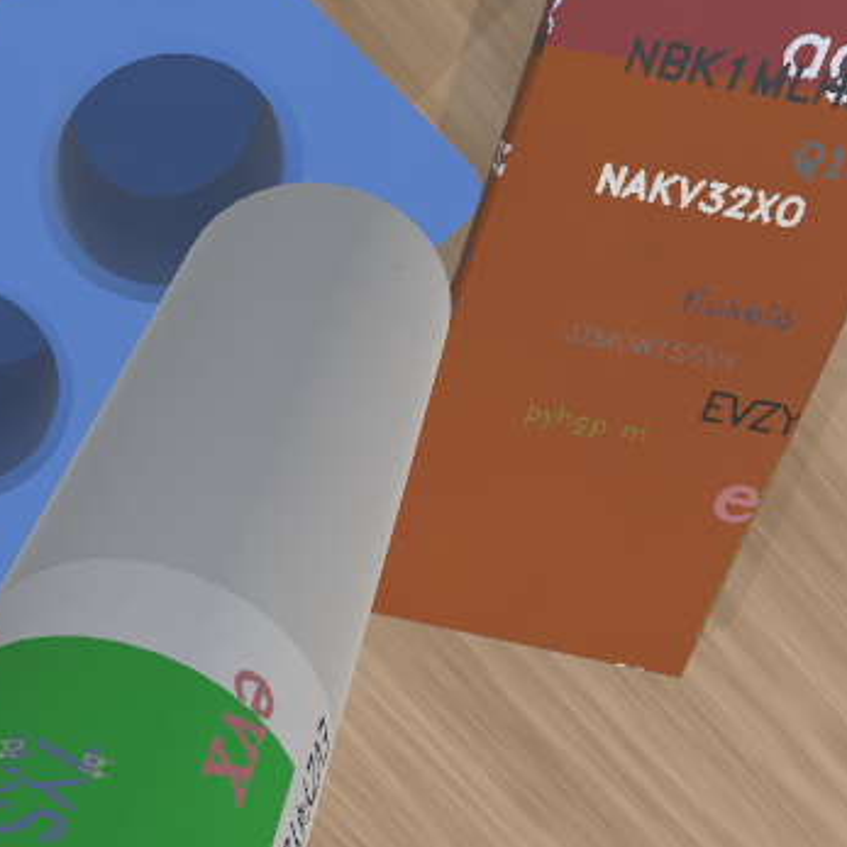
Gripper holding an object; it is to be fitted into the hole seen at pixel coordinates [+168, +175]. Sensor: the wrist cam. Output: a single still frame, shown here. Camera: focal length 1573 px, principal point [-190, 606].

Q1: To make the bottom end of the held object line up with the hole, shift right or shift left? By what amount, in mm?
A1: left, 15.4 mm
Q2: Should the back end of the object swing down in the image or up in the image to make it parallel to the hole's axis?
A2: up
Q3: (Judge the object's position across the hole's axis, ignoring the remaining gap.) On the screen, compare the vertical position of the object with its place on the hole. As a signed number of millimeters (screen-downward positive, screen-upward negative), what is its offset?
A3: +5.7 mm
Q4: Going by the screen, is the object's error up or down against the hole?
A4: The error is down on the screen.
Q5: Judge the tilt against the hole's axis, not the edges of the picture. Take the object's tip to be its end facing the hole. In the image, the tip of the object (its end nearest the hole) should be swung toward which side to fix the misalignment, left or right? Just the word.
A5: left
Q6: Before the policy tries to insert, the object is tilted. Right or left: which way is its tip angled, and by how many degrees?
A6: Right, 14 degrees
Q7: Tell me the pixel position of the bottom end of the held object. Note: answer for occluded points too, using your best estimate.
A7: [311, 303]
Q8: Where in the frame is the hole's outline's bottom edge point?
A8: [157, 288]
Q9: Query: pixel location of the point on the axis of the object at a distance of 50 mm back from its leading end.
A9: [201, 567]
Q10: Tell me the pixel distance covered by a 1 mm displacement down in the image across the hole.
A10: 7.8
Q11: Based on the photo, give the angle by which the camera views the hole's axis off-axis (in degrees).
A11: 11 degrees
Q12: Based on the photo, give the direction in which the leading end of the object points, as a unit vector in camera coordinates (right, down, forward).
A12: [0.41, -0.59, 0.69]
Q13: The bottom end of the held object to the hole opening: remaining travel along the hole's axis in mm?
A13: Unclear when looking along the axis: roughly 23 to 46 mm. A side view would help.
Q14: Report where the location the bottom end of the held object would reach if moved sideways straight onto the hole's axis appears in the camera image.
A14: [171, 244]
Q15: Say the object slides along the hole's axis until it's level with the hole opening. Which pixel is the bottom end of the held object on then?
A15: [283, 224]
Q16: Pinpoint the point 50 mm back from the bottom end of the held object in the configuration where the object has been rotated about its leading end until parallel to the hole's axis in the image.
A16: [367, 464]
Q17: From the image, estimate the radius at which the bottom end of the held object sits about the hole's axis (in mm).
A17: 16.4 mm
